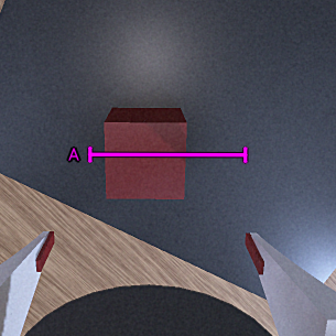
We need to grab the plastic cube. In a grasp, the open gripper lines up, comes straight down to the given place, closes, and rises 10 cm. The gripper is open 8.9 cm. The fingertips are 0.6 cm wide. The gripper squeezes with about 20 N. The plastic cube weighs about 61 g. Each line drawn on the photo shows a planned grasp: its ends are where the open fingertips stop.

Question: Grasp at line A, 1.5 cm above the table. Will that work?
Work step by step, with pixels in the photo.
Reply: Open fingertips: (90, 154) and (245, 155)
Way in: clear.
The fingers overlap it by 2.5 cm from their tips.
Width at the pads: 4.0 cm
Once gripped, the pads press on it head-on.
Weight: about 61 g
Center of mass: (145, 150), 0.4 cm horizontally from the middle of where it's gripped
The pads can hold that.
Answer: Yes
